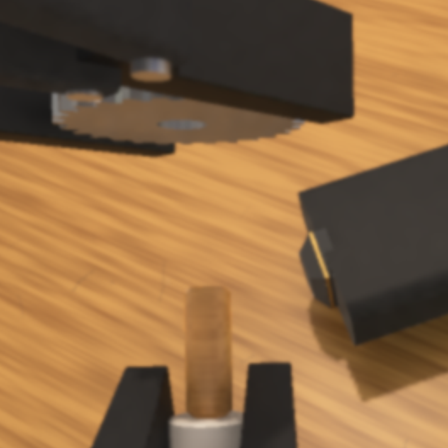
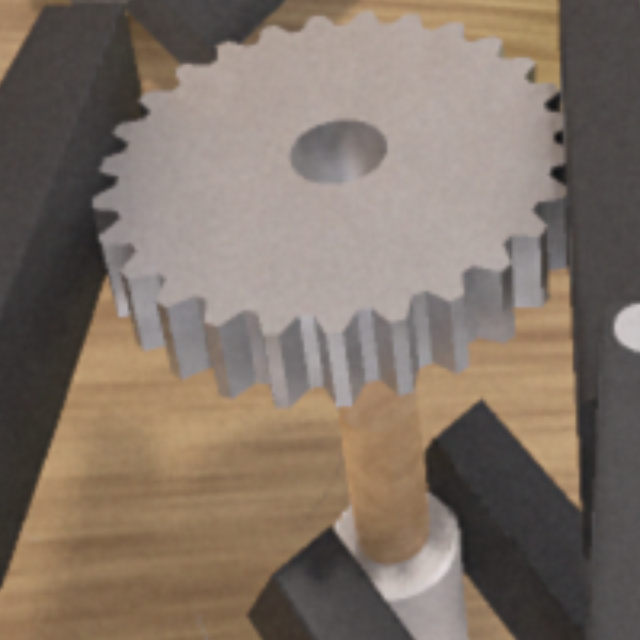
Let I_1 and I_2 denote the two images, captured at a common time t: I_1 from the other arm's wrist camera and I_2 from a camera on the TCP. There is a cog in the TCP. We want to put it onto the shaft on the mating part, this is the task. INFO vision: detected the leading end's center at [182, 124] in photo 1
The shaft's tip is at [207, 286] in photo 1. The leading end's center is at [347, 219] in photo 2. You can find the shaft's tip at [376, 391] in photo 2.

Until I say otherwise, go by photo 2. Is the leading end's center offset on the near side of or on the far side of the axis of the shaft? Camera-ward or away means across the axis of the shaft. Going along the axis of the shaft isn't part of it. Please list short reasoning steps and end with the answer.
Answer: Photo 2: leading end at [347, 219], shaft at [376, 391]
Photo 1: leading end at [182, 124], shaft at [207, 286]
Let g be the gap along the axis, d the offset away from photo 2's camera, and s the offset to the right in photo 2
s ≈ -0.9 mm
In photo 2 it looks 16.1 mm out along the axis: 0.67 g + 0.74 d = 16.1
In photo 1 it looks 29.7 mm out along the axis: 1.0 g + 0.01 d - 0.01 s = 29.7
Solving: g = 29.7 mm, d = -5.2 mm
Answer: Near side
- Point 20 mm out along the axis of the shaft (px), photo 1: [205, 180]
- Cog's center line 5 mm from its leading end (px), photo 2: [342, 180]
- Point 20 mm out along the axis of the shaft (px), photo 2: [360, 255]
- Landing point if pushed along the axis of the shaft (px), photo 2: [372, 429]
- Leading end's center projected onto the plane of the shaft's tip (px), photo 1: [184, 286]

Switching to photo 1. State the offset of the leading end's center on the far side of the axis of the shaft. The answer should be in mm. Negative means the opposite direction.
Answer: -3.1

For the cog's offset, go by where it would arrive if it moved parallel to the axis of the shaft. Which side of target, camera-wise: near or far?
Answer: Near.
